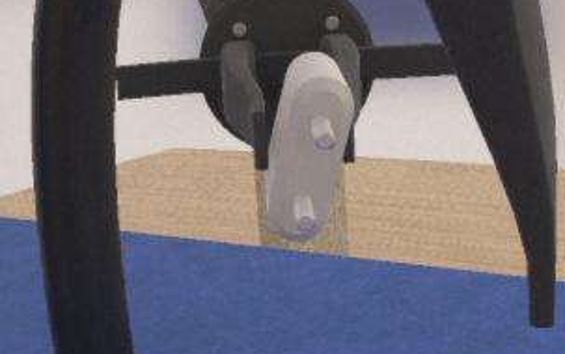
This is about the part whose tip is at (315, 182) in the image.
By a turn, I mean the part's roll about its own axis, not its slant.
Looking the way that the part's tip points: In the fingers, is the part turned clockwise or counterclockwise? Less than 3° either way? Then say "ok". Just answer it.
Counterclockwise
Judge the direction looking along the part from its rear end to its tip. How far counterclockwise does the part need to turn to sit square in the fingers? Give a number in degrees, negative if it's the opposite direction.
-16
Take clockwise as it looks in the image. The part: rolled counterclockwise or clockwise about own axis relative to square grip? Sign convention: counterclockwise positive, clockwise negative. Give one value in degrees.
-16
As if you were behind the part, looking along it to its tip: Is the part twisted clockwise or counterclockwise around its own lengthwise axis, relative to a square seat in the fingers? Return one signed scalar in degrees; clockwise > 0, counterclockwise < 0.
-16
